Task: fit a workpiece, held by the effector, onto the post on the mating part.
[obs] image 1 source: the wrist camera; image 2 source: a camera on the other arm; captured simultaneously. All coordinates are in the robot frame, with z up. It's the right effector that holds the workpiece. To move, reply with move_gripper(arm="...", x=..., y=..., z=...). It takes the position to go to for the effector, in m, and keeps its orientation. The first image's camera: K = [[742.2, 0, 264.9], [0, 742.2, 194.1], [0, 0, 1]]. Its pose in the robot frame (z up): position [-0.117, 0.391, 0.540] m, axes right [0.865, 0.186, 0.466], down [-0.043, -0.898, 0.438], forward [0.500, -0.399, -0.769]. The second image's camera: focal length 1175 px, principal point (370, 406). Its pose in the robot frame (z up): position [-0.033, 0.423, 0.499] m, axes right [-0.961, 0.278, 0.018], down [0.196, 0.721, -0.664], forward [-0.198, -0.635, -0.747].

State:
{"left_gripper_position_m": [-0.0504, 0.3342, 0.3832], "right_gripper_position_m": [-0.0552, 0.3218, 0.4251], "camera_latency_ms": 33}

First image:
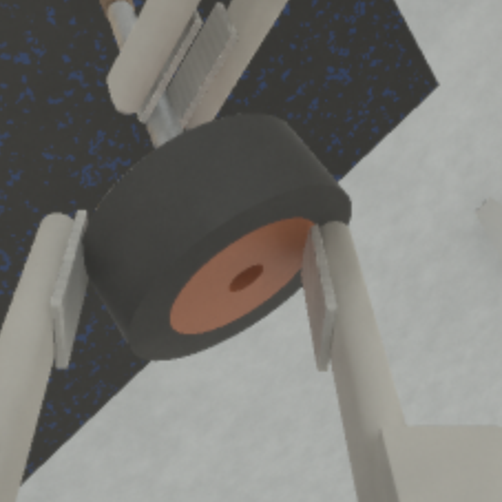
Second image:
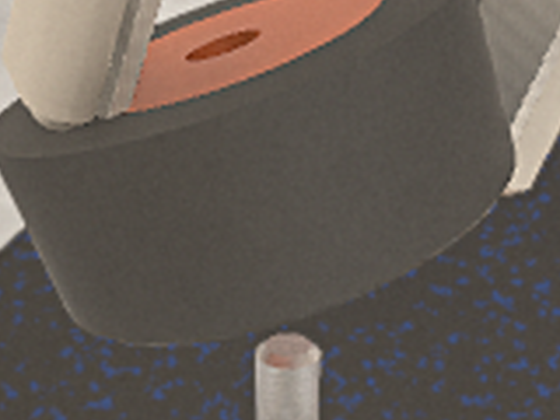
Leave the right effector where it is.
move_gripper(arm="right", x=-0.0552, y=0.3218, z=0.4251)
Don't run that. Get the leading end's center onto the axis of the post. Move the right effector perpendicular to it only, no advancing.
move_gripper(arm="right", x=-0.0552, y=0.3217, z=0.4251)
